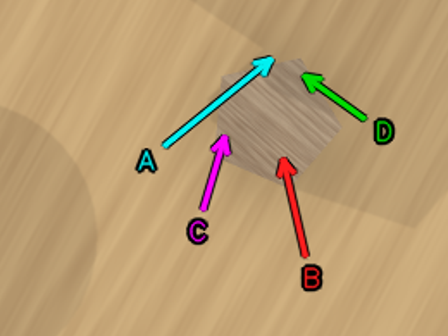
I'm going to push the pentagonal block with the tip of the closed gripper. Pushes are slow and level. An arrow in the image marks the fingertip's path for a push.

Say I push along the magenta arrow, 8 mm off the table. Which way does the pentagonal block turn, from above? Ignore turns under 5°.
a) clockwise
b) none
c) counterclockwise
a

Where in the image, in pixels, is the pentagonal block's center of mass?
(272, 124)

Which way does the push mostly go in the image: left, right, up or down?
up

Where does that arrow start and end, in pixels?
From (203, 208) to (224, 138)
